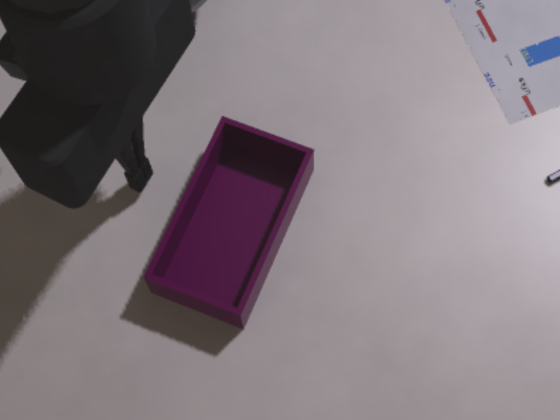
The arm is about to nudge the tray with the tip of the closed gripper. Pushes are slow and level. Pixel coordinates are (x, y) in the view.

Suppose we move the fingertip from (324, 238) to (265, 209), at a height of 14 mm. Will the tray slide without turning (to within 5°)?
No.
